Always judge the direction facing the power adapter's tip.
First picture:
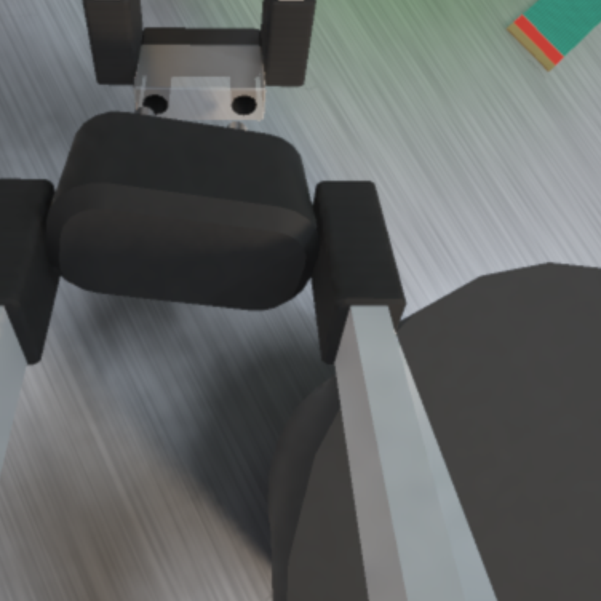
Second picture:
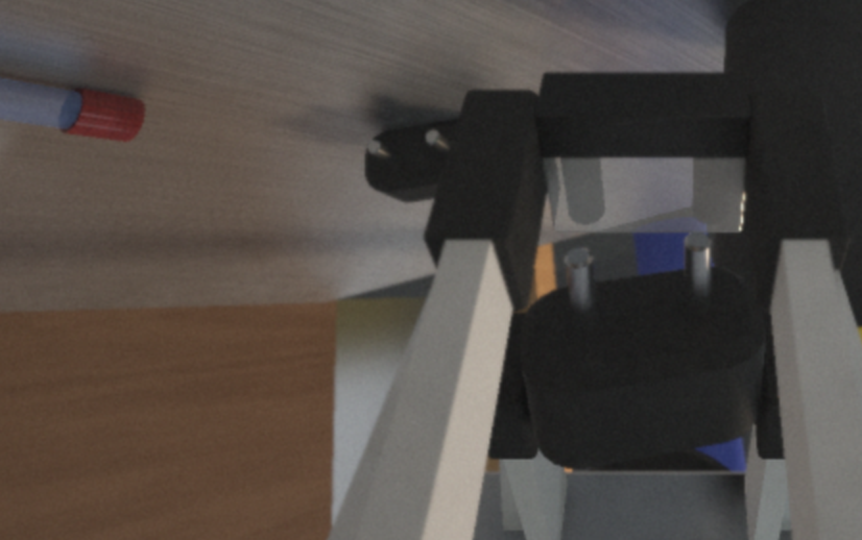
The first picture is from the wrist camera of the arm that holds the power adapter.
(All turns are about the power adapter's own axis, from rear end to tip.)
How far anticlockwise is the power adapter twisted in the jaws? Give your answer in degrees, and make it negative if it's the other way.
10
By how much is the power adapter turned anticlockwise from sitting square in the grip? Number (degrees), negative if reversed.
10
